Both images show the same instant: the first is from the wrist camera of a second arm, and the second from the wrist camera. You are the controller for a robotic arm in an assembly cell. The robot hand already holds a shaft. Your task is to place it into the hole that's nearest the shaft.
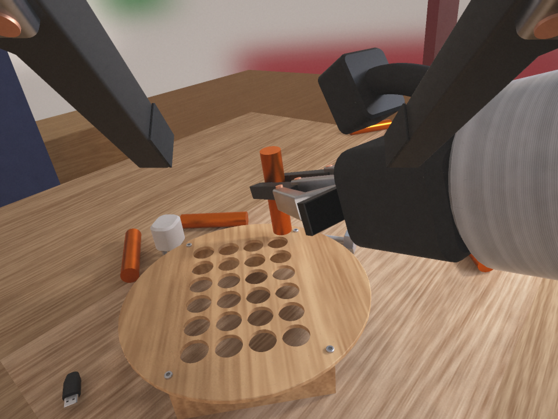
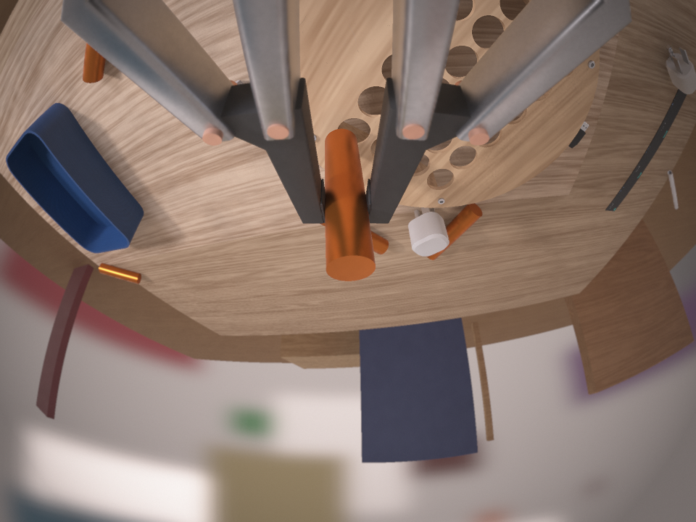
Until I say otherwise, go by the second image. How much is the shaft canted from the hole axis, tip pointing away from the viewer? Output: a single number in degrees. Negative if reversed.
0
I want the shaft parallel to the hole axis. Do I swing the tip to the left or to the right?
right
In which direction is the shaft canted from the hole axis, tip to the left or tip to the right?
left
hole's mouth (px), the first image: (277, 242)
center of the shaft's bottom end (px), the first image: (282, 229)
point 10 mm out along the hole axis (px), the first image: (276, 232)
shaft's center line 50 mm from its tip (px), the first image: (274, 176)
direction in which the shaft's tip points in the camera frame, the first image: [0.13, 0.85, 0.51]
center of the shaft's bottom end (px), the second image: (341, 142)
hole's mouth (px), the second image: (354, 132)
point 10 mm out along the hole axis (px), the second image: (354, 142)
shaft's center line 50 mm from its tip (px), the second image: (346, 217)
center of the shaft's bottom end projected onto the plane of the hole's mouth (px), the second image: (341, 132)
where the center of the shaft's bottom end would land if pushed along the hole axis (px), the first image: (283, 239)
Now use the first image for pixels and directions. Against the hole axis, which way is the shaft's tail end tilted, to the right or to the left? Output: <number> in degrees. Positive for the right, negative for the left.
-3
